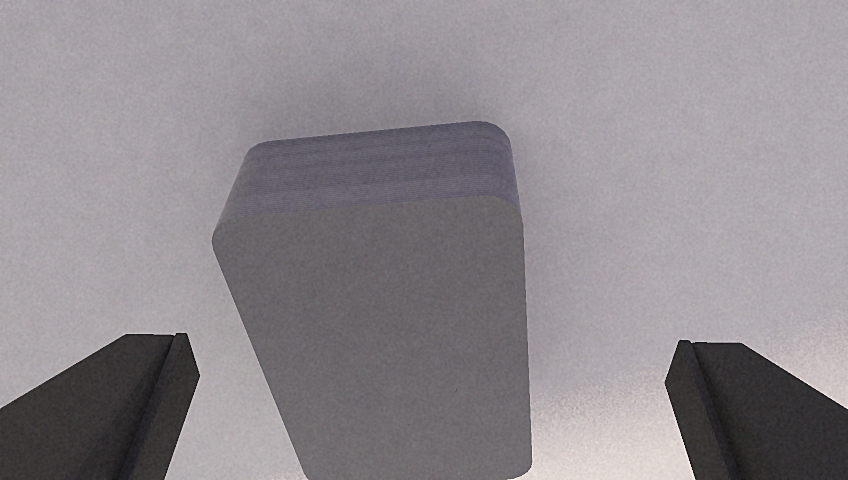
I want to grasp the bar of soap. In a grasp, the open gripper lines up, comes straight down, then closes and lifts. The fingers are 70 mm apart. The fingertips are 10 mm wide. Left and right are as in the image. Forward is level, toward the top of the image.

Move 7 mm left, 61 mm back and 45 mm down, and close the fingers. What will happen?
It's held firmly, and lifts cleanly.

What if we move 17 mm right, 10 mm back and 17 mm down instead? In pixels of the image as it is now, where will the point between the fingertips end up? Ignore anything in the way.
(530, 324)

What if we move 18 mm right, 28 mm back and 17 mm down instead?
(527, 389)
